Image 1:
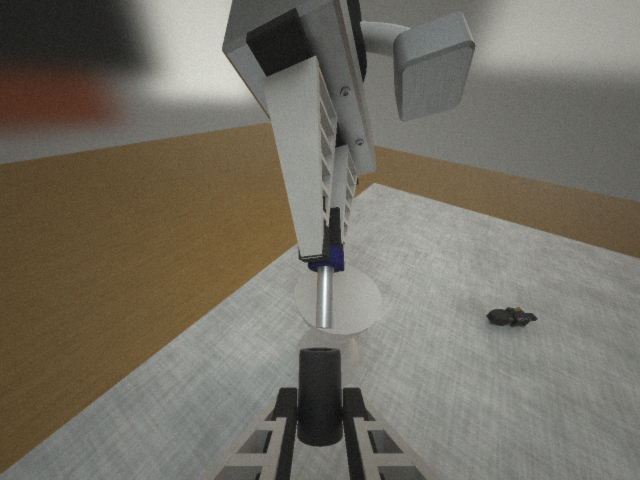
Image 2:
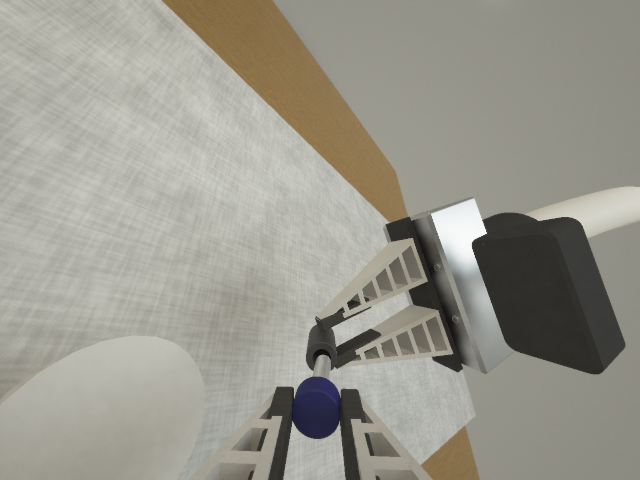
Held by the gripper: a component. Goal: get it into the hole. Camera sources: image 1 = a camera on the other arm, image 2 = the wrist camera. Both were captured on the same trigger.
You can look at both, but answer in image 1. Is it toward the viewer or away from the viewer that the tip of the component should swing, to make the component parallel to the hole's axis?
away

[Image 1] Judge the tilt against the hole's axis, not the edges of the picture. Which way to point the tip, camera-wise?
Away from the camera.

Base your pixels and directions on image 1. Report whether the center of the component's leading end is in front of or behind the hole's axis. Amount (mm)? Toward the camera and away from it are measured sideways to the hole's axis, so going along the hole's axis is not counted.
1.4 mm in front

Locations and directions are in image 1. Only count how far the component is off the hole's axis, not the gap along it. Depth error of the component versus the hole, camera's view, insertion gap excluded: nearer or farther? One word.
nearer

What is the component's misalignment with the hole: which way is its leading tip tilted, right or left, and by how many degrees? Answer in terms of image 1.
Left, 2 degrees

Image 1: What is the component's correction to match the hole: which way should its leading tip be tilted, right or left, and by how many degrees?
Right, 2 degrees

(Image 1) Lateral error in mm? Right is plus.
1.8 mm

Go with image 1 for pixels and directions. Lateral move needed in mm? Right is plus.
-1.8 mm
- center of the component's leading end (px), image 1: (324, 327)
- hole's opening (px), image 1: (319, 349)
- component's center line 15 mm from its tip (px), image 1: (325, 289)
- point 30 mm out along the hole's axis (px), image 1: (319, 273)
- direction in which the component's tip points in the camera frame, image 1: [-0.03, 0.91, -0.42]
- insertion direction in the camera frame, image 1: [0.00, 0.94, -0.34]
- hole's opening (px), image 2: (321, 358)
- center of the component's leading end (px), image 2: (323, 362)
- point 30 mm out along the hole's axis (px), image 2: (321, 399)
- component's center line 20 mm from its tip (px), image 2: (319, 390)
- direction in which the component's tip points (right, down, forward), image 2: [0.10, 0.02, 1.00]
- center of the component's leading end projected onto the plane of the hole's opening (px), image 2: (323, 354)
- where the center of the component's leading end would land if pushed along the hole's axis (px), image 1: (324, 350)

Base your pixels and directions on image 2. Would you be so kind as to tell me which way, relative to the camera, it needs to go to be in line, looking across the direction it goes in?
Away from the camera

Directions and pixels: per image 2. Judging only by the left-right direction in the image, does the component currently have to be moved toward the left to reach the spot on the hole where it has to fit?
Yes
